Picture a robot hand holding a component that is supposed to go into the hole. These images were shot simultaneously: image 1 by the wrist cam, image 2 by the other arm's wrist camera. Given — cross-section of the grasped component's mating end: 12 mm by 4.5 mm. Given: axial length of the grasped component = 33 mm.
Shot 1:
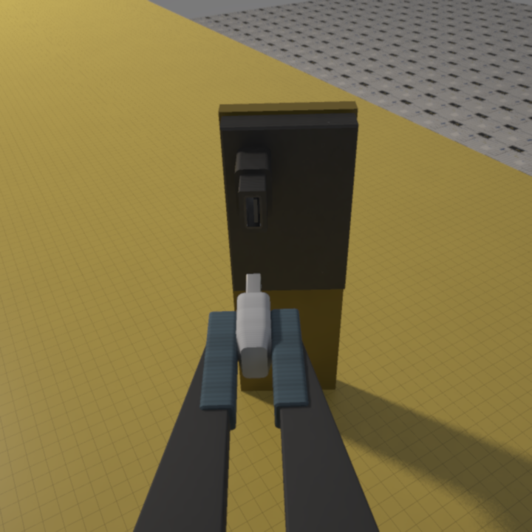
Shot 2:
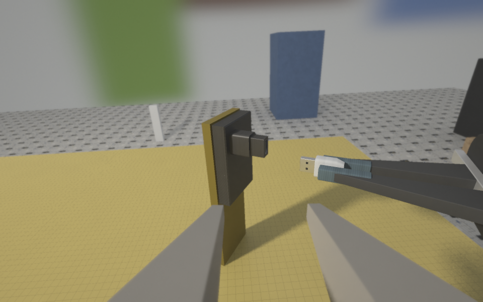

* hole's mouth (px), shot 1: (253, 212)
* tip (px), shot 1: (254, 288)
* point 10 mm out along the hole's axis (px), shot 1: (252, 227)
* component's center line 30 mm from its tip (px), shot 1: (254, 354)
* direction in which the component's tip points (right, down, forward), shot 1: [-0.02, -0.59, 0.81]
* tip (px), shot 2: (300, 163)
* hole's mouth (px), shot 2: (266, 146)
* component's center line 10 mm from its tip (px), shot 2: (312, 165)
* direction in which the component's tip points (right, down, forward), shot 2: [-0.90, -0.14, 0.42]
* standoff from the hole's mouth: 30 mm
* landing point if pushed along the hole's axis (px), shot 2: (266, 157)
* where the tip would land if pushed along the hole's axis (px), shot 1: (255, 236)
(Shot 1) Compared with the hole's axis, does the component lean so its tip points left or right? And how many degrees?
left, 1°
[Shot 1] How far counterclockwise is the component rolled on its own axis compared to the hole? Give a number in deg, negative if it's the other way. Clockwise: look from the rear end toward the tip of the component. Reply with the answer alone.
0
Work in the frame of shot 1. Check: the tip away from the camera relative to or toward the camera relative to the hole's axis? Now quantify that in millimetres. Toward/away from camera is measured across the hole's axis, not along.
away, 10 mm
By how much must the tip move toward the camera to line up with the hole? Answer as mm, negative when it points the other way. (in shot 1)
10
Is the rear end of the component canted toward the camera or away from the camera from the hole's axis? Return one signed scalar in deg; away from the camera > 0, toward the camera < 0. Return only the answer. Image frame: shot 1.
-1
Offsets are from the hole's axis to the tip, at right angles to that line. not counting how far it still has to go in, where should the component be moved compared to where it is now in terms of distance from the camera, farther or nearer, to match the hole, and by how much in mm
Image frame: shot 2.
nearer, 5 mm
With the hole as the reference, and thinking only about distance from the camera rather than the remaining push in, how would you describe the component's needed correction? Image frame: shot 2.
Closer to the camera
